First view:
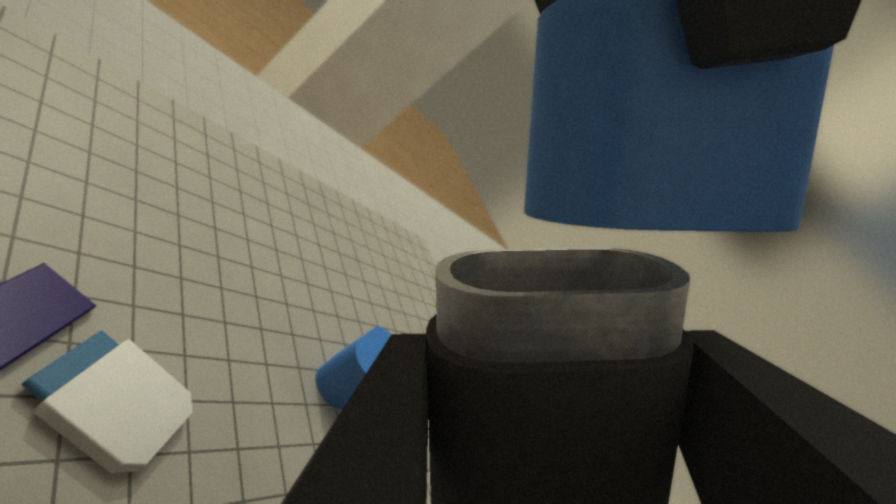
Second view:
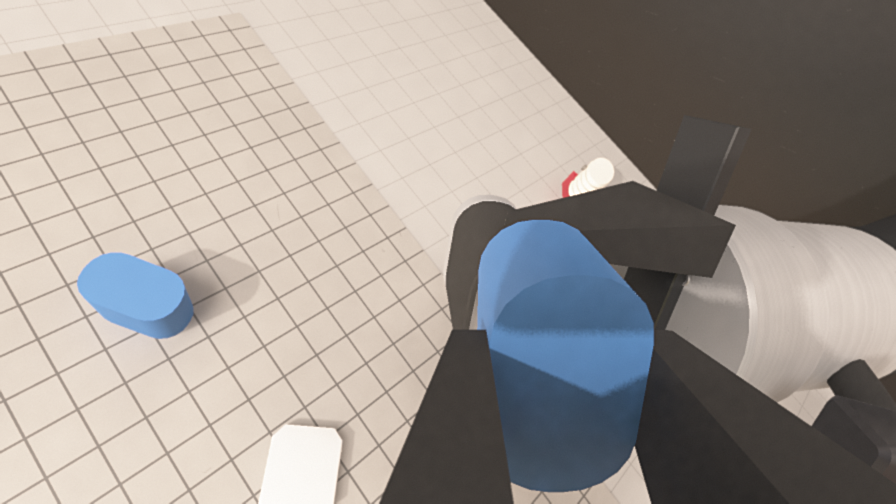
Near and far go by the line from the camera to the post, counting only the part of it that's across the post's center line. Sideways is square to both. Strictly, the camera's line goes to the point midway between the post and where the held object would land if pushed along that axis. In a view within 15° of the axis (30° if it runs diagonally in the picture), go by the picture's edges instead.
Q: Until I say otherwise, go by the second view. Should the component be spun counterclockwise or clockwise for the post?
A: Clockwise

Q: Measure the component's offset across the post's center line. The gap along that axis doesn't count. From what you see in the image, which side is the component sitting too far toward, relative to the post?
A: The right

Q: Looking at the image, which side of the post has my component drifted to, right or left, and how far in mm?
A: Right, 7.6 mm

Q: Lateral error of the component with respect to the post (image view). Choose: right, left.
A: Right

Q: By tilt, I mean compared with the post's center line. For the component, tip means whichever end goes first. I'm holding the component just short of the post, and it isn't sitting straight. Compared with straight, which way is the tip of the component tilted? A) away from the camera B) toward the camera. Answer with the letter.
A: A

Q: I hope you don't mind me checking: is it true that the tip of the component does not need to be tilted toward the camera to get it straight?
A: No

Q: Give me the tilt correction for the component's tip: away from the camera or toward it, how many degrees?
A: Toward the camera, 6°

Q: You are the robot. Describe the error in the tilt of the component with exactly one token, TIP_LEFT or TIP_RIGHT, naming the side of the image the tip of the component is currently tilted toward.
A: TIP_RIGHT

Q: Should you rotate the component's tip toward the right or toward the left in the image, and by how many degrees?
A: Toward the left, 3°

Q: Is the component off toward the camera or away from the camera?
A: toward the camera

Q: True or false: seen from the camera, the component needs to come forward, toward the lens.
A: False
